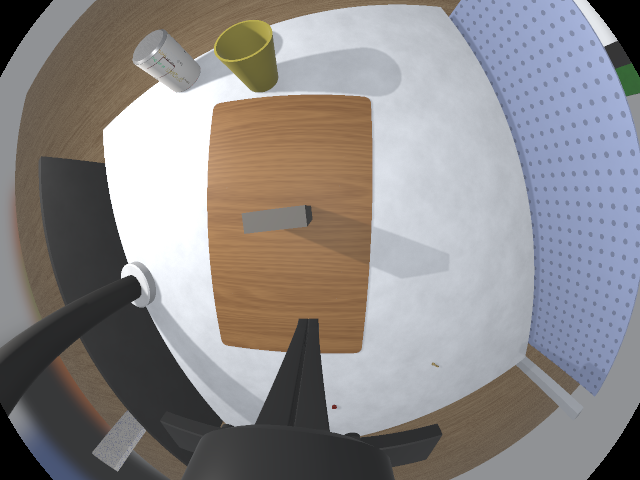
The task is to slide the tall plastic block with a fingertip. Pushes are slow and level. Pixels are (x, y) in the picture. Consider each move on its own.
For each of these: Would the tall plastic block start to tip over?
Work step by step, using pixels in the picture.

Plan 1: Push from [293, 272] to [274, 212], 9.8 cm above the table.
Center of mass: [283, 216]
The push is 9.8 cm up, and the edge of the base is 1.0 cm past the center of mass.
Tipping takes table friction over about 0.1, and most tables have more.
Answer: Yes

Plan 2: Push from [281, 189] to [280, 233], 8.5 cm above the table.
Center of mass: [283, 216]
The push is 8.5 cm up, and the edge of the base is 1.1 cm past the center of mass.
Tipping takes table friction over about 0.1, and most tables have more.
Answer: Yes
